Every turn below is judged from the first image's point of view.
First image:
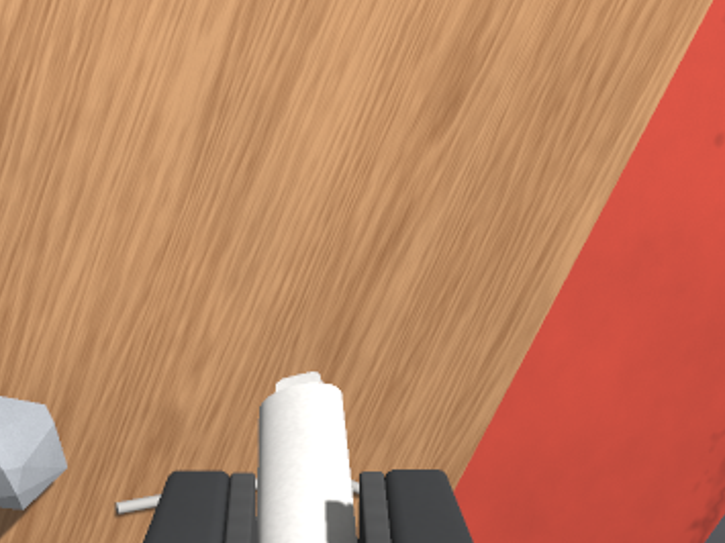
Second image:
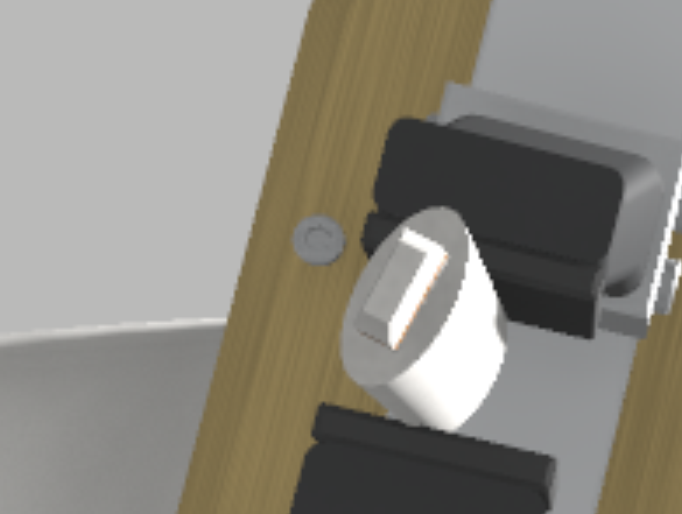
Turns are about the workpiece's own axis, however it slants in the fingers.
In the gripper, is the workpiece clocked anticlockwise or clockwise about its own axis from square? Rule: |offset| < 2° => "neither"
Anticlockwise
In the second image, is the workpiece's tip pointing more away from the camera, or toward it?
Toward
